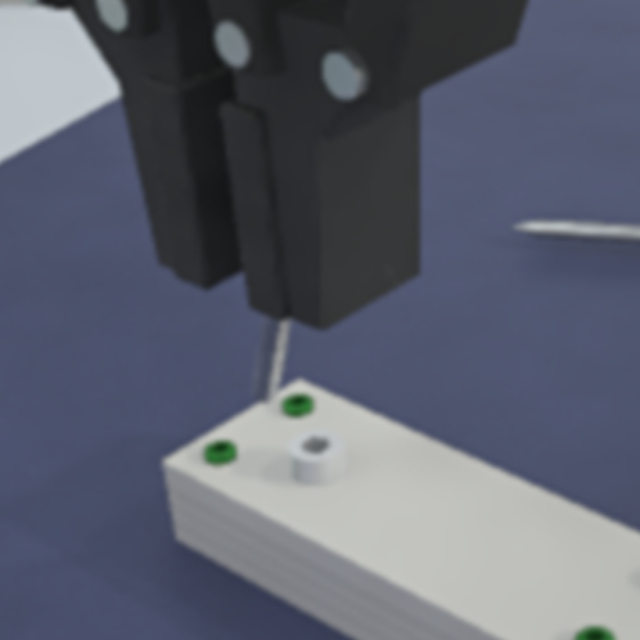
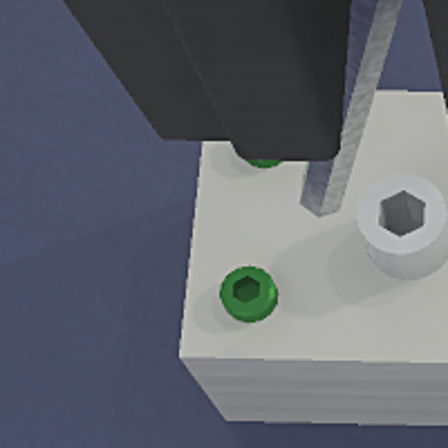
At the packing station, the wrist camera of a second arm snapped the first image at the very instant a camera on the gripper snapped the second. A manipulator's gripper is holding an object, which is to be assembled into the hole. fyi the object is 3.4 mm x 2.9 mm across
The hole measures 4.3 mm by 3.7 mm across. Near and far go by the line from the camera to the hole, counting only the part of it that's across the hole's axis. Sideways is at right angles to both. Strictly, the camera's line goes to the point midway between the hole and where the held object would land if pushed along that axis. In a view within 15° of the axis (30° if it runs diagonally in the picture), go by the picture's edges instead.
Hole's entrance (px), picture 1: (316, 445)
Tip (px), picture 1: (263, 395)
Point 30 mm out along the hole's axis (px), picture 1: (291, 241)
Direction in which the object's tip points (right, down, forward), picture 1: [-0.18, 0.66, 0.73]
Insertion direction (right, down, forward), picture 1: [0.06, 0.84, 0.53]
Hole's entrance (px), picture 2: (401, 213)
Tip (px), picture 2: (319, 198)
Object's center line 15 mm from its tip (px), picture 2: (350, 83)
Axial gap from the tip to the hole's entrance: 8.0 mm
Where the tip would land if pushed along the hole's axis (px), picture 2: (342, 254)
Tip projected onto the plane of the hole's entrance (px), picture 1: (270, 446)
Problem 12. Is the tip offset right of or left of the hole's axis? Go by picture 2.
Left
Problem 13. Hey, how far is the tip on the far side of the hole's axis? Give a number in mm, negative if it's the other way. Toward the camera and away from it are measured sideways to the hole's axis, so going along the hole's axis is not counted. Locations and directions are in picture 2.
-1.8
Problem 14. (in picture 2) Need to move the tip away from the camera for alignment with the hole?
Yes
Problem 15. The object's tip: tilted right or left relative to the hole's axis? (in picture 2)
Left
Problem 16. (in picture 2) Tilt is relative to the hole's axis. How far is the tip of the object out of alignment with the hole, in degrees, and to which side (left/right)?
18 degrees, left
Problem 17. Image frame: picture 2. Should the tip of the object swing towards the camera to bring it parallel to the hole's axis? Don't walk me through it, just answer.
Yes
